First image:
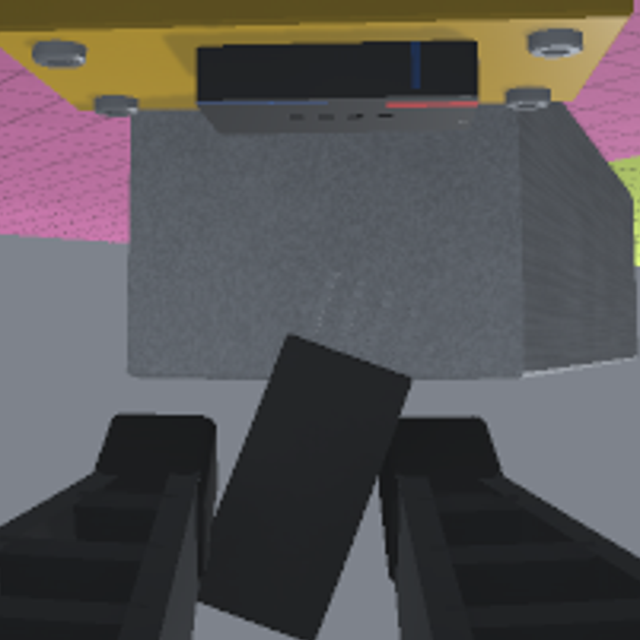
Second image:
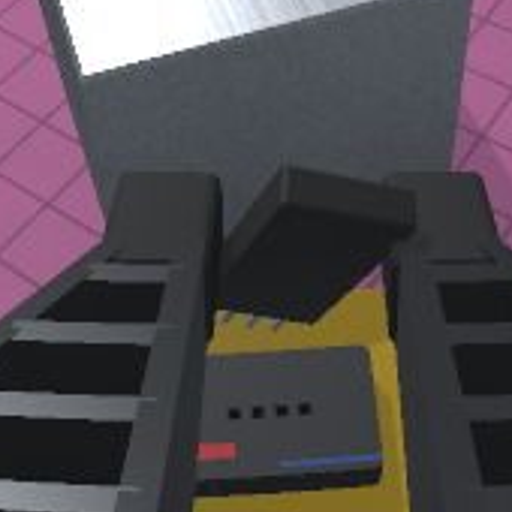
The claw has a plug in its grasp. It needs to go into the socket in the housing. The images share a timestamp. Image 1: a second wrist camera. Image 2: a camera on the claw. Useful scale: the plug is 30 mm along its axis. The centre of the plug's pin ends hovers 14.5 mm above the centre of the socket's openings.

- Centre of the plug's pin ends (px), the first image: [375, 287]
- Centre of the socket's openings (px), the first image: [340, 116]
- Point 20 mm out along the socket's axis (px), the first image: [341, 350]
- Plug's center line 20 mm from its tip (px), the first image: [293, 504]
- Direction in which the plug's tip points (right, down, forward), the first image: [0.36, -0.84, 0.40]
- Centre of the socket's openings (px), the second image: [270, 411]
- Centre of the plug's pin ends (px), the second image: [235, 322]
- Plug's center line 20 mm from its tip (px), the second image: [305, 246]
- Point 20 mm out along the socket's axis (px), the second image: [263, 313]
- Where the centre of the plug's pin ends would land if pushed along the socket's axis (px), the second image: [242, 392]
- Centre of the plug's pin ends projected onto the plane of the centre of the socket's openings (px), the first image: [373, 121]

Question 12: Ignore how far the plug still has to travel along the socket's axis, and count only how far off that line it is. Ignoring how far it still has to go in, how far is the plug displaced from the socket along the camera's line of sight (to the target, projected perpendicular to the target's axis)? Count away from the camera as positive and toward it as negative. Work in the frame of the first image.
+2.6 mm

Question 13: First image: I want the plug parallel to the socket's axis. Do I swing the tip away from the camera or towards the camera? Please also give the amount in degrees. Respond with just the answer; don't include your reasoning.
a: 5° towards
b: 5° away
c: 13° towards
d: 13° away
c

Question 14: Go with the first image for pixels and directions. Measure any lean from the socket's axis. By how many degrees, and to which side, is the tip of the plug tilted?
20° to the right

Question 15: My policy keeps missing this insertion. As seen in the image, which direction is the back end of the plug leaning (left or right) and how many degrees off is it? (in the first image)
Left, 20 degrees

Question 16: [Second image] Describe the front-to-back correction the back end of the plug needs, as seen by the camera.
Leaning away from the camera

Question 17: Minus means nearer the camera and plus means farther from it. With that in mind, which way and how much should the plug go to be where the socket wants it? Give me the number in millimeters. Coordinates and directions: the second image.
-2.7 mm

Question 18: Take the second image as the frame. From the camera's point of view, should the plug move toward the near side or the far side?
Toward the near side.
